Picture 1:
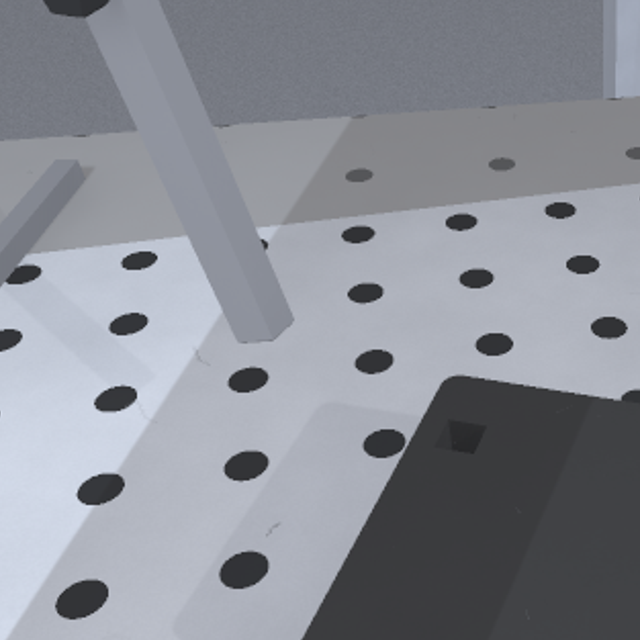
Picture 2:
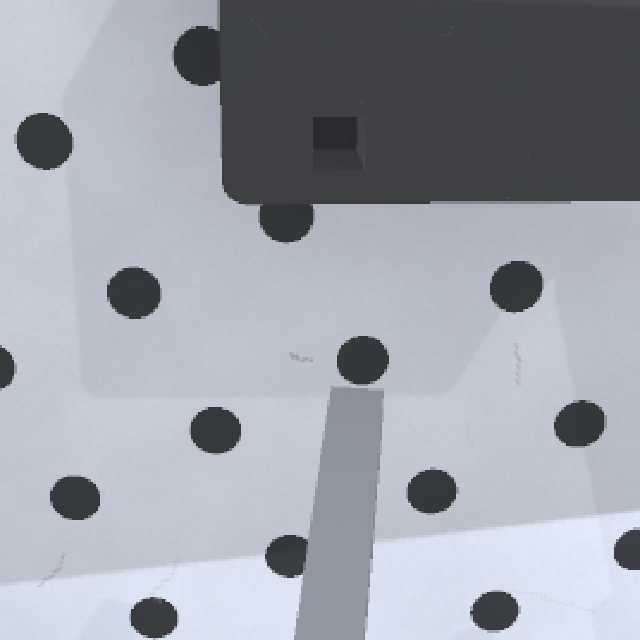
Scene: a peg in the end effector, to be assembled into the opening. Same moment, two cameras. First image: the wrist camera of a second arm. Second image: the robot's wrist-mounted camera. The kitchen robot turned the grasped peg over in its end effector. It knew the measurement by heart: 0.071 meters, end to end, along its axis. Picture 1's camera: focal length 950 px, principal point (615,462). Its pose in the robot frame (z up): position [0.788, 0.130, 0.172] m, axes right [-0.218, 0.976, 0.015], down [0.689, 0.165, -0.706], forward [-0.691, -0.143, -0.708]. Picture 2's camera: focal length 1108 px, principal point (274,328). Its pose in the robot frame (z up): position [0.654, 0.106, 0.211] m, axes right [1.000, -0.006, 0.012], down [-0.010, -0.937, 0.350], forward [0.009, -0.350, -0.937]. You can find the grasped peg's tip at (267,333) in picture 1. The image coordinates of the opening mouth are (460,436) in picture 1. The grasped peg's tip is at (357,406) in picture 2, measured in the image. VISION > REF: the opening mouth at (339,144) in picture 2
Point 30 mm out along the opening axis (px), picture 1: (443,308)
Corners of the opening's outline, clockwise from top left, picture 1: (448,419), (487,426), (474,454), (433,447)
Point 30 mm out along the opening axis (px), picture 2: (354,191)
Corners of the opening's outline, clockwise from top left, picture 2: (312,117), (366,117), (364,170), (312,170)
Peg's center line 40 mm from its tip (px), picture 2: (332,625)
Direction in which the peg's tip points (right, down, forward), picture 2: [0.13, -0.57, 0.81]
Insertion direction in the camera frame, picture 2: [-0.01, -0.35, 0.94]
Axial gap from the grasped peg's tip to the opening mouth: 19.9 mm
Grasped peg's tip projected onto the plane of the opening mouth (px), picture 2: (346,355)
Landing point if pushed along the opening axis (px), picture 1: (292,414)
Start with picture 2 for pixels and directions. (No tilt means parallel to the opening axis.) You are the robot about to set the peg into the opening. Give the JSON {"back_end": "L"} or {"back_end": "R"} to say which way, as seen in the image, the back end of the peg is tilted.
{"back_end": "L"}
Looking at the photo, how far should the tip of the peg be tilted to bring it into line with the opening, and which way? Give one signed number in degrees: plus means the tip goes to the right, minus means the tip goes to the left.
-11.6°
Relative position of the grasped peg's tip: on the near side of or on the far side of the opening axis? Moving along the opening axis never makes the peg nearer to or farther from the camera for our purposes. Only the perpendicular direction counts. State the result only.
Far side
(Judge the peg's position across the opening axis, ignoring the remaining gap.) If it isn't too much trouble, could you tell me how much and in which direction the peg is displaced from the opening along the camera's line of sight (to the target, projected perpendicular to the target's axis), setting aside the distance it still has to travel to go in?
33.5 mm away from the camera
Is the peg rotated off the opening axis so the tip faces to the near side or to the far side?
Near side
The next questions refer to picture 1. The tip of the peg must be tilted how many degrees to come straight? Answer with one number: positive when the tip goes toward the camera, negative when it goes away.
-14.8°
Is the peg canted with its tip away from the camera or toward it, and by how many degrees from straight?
Tip toward the camera, 14.8°
